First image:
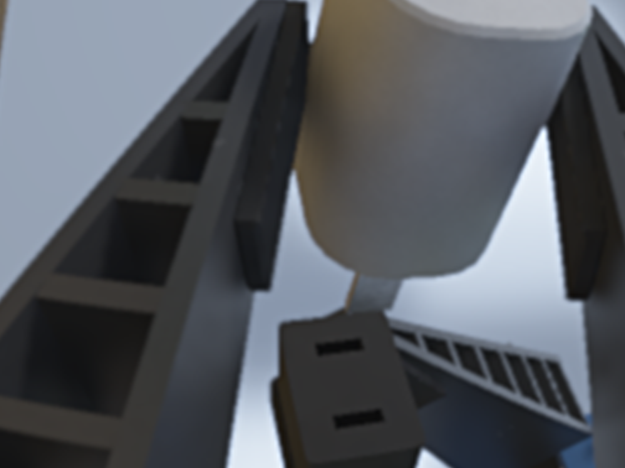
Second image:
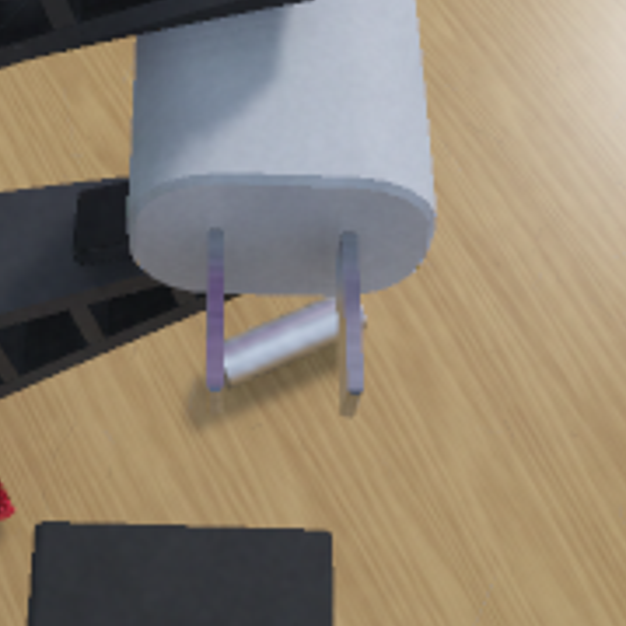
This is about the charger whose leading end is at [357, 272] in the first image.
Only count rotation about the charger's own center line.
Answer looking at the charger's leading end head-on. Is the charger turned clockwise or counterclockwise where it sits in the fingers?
Clockwise
